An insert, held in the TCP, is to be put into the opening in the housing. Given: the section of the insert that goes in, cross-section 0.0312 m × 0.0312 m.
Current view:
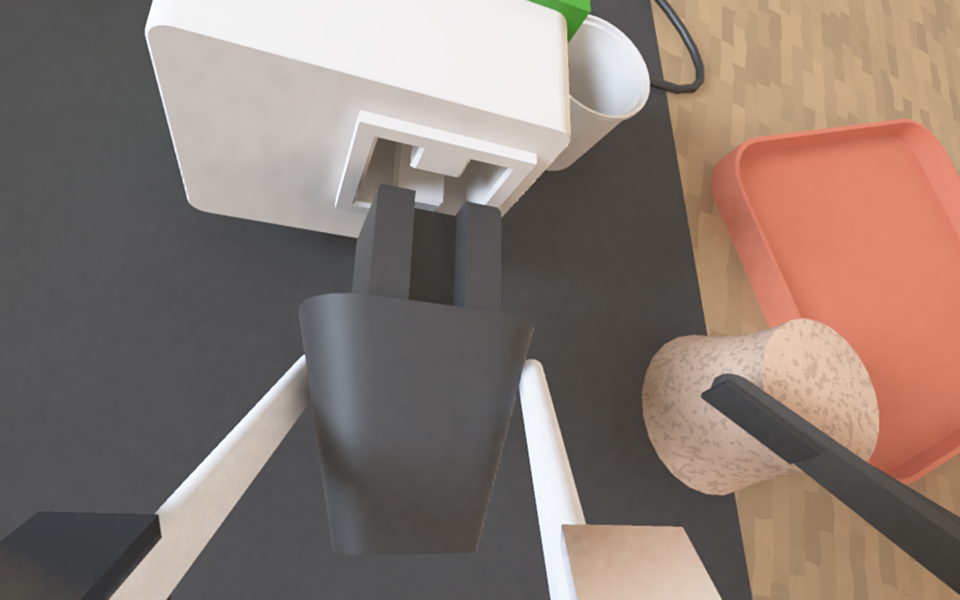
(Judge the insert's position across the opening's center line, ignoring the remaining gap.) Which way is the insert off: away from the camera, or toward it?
away

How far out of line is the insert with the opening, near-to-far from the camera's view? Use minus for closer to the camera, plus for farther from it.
+7 mm

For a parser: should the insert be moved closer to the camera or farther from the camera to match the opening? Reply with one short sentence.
It should be moved closer to the camera.

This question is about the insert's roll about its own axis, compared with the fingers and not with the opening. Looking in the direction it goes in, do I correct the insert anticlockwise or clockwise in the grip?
anticlockwise

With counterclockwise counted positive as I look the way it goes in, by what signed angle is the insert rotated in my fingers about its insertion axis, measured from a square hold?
-21°
